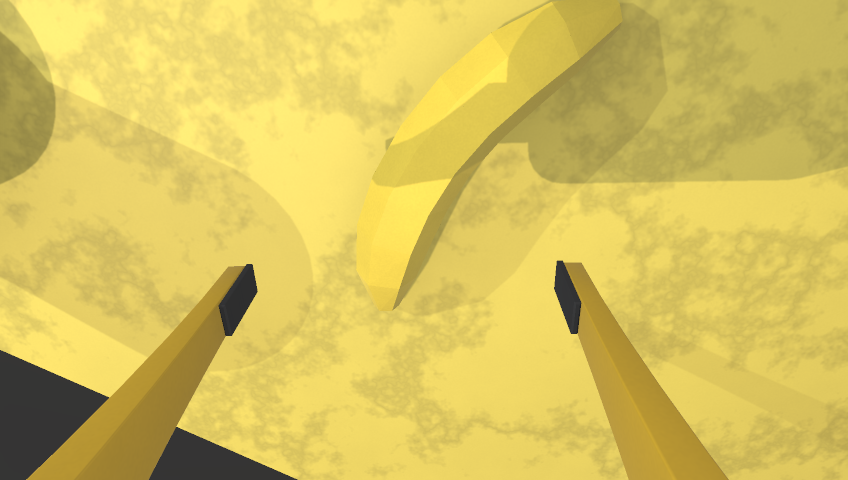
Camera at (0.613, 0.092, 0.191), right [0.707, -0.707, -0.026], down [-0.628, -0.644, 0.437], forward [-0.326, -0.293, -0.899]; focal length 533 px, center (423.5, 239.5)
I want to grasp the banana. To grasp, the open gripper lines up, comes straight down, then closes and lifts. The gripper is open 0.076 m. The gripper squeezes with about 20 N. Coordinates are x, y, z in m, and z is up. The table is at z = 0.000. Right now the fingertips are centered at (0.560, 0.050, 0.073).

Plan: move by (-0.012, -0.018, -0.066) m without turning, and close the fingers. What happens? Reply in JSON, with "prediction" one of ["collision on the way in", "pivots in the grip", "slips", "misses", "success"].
{"prediction": "success"}

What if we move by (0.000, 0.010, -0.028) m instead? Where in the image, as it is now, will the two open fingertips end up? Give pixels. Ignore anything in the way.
(259, 210) and (515, 206)

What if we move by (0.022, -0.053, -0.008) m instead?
(458, 332) and (730, 330)

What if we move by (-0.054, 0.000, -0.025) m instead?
(180, 338) and (409, 336)
